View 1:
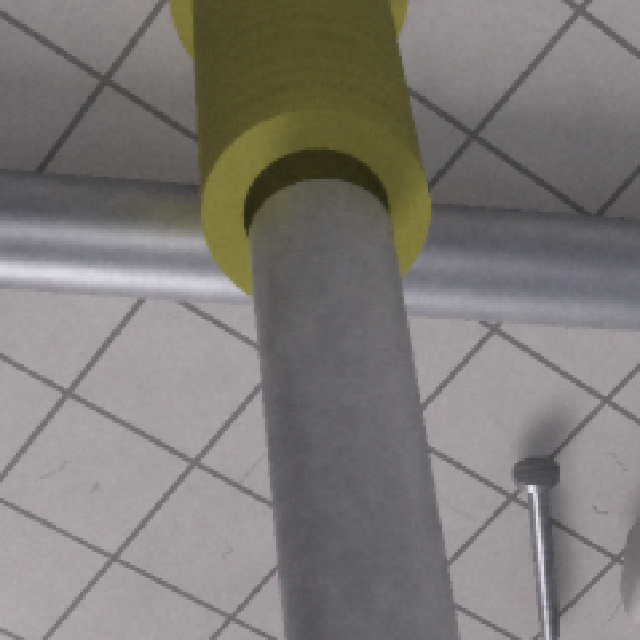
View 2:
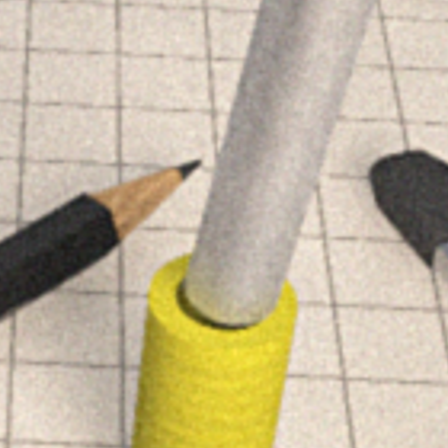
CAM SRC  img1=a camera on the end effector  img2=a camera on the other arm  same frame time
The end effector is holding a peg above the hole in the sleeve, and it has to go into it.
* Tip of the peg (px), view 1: (320, 238)
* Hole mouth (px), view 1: (316, 215)
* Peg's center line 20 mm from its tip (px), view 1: (344, 420)
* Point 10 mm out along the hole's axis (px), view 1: (325, 285)
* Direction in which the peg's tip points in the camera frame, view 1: [-0.12, -0.75, 0.65]
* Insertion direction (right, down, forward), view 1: [-0.11, -0.66, 0.74]
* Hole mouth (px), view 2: (223, 298)
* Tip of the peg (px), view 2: (231, 289)
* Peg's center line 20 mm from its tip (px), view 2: (269, 163)
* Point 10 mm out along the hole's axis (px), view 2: (232, 231)
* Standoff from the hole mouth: 1.9 mm
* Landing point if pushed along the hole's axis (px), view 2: (229, 302)
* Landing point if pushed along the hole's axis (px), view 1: (319, 225)
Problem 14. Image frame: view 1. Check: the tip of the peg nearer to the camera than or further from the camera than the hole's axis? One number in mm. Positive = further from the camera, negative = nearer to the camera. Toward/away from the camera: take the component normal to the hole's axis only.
0.9
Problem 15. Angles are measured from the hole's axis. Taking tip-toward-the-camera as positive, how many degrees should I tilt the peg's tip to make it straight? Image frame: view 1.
-7 degrees
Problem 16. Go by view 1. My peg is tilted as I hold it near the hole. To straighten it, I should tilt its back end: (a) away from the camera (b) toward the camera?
b
